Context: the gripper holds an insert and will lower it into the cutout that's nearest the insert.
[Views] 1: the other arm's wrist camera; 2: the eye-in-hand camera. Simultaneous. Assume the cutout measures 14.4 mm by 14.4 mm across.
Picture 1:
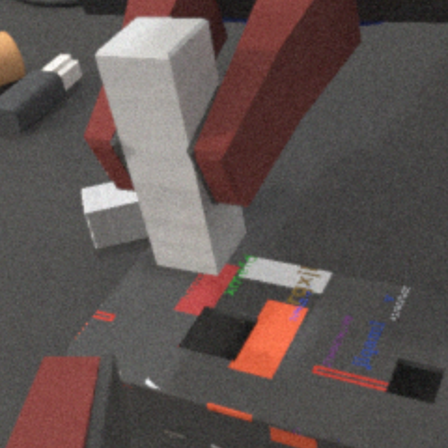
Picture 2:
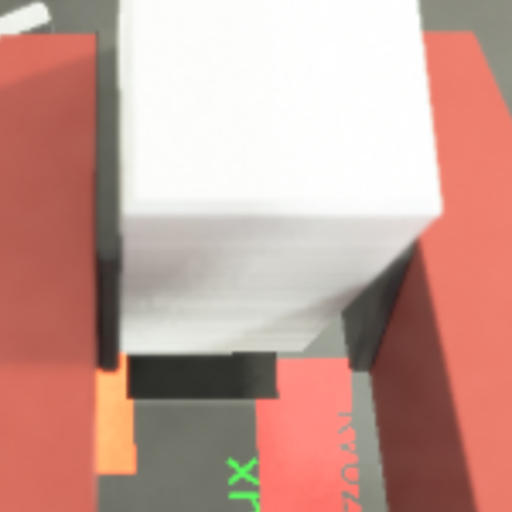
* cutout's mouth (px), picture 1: (219, 332)
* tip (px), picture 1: (202, 251)
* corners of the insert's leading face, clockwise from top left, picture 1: (189, 228), (243, 236), (217, 275), (161, 265)
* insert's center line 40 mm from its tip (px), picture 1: (157, 61)
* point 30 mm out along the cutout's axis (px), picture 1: (200, 227)
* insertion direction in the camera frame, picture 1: [0.10, 0.70, 0.71]
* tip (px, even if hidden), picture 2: (205, 263)
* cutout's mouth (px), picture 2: (200, 321)
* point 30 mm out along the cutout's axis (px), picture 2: (209, 260)
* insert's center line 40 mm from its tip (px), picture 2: (262, 94)
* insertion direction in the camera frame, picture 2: [0.05, 0.39, 0.92]
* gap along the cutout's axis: 24.6 mm
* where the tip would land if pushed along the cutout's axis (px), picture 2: (199, 312)
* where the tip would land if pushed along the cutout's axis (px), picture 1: (218, 335)
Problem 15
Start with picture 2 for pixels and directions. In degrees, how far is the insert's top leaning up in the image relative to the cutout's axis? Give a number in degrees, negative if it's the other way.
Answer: 1
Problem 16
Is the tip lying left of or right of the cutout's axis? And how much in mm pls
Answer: left, 0.1 mm
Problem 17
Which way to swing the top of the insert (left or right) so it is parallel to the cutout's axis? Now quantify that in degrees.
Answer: left, 2 degrees
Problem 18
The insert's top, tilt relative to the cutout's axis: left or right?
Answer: right
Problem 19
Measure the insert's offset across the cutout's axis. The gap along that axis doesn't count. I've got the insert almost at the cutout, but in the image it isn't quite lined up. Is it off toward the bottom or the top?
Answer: top
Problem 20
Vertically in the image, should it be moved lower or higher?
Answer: Lower
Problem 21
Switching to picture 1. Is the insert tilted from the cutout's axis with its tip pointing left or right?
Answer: right
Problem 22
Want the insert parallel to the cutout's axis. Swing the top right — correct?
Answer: yes
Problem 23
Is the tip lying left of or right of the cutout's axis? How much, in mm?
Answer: left, 0.4 mm
